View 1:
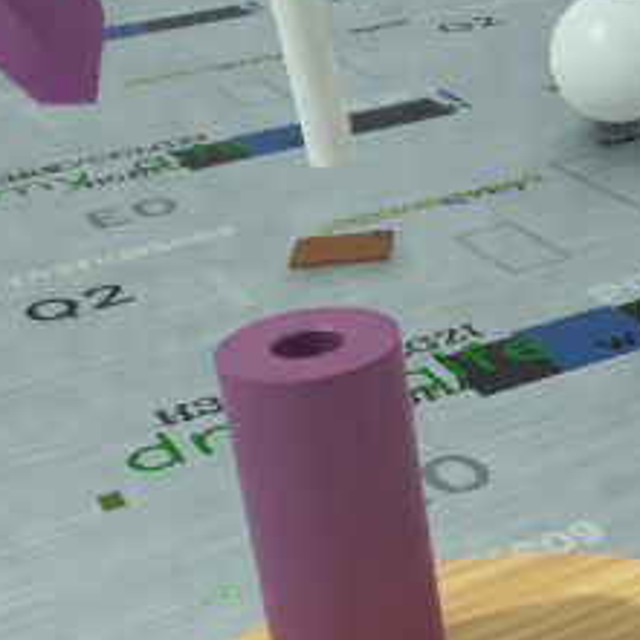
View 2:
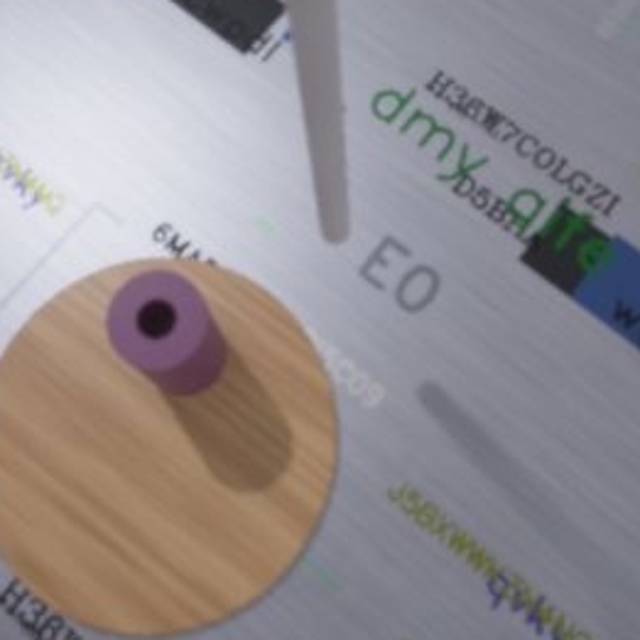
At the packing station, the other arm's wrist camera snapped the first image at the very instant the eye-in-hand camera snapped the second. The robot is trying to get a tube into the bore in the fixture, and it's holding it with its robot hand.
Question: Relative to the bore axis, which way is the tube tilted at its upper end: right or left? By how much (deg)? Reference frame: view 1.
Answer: 4° left
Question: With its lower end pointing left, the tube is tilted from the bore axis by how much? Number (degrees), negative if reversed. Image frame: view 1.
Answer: -4
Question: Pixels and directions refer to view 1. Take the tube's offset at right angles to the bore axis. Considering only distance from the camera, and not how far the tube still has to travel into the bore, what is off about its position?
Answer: It is too far from the camera
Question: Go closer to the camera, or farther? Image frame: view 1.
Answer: Closer.
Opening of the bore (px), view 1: (307, 342)
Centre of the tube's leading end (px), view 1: (333, 158)
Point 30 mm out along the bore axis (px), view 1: (266, 105)
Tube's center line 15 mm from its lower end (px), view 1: (310, 57)
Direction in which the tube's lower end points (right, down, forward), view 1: [0.13, 0.87, 0.47]
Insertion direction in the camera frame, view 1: [0.07, 0.90, 0.44]
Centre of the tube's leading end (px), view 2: (335, 230)
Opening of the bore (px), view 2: (156, 319)
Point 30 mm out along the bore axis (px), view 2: (131, 290)
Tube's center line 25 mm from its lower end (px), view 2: (331, 189)
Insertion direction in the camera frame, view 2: [0.01, 0.35, 0.94]
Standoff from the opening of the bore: 9.9 mm
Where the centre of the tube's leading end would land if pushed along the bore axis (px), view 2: (334, 242)
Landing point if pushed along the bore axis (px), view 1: (343, 223)
